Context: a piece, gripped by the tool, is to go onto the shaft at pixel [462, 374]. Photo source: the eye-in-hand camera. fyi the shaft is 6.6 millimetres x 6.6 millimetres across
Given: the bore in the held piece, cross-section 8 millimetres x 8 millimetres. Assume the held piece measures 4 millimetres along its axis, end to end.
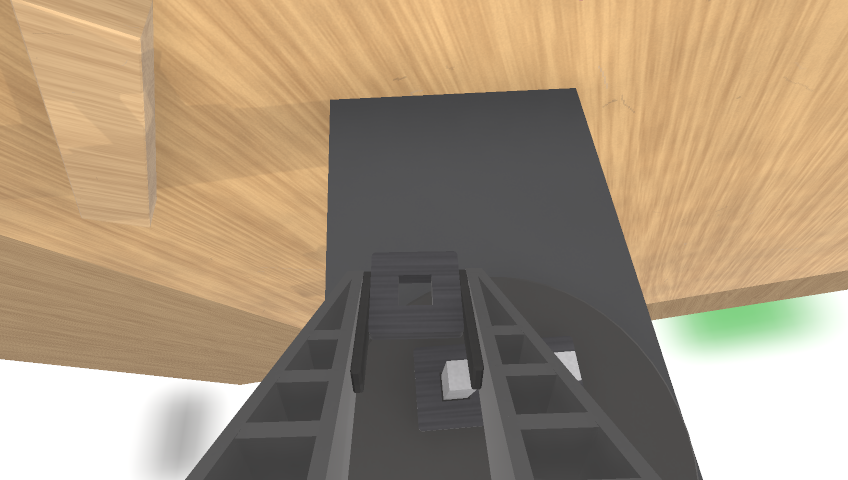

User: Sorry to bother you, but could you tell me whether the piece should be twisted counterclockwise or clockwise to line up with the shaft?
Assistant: Counterclockwise

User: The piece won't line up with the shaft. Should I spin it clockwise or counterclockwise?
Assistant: Spin it 3° counterclockwise.

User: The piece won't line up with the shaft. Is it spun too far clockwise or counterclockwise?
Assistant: It's spun 3° too far clockwise.

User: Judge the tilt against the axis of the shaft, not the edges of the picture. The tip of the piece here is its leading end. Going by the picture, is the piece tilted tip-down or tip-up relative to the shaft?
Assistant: tip-down

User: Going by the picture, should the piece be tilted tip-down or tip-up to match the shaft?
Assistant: tip-up

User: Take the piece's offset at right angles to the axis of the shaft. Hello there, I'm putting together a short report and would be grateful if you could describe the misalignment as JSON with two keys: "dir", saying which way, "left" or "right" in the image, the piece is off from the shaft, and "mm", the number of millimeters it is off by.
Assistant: {"dir": "left", "mm": 10.9}

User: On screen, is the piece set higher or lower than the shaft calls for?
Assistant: higher

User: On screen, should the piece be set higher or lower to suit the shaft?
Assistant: lower
